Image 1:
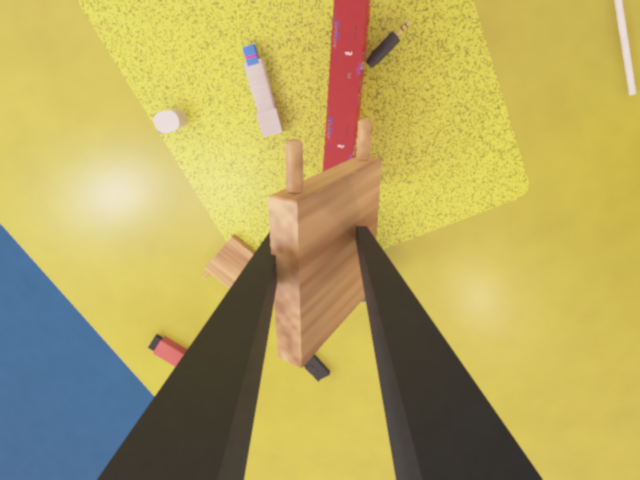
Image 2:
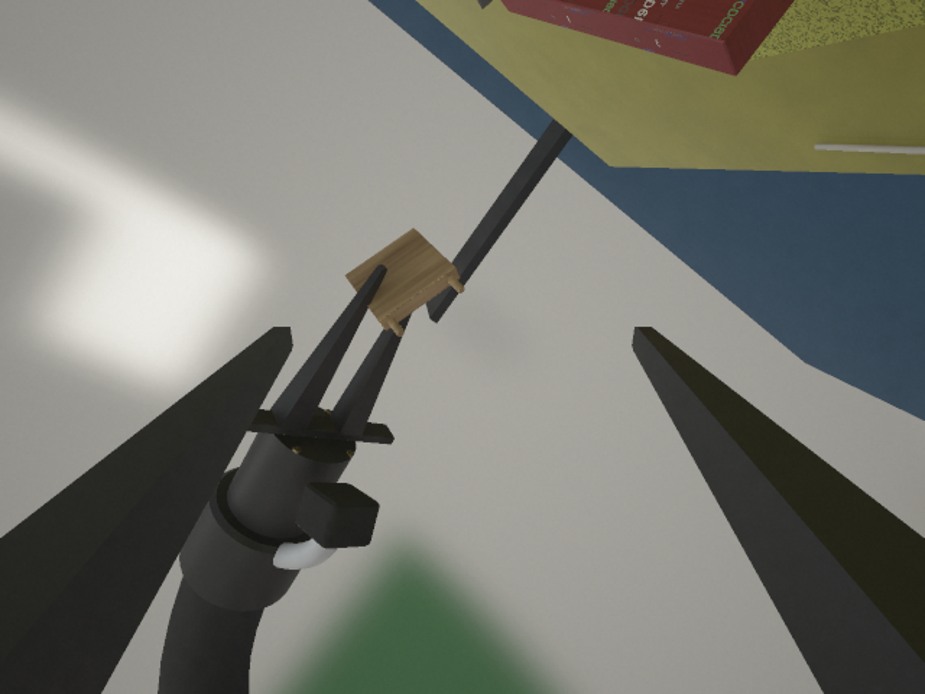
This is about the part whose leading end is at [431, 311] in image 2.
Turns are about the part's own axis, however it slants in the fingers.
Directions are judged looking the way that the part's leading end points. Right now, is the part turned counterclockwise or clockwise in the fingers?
counterclockwise

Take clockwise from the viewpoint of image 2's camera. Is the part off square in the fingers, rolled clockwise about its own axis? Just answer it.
yes

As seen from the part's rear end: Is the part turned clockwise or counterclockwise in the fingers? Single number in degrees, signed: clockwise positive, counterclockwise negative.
-31.5
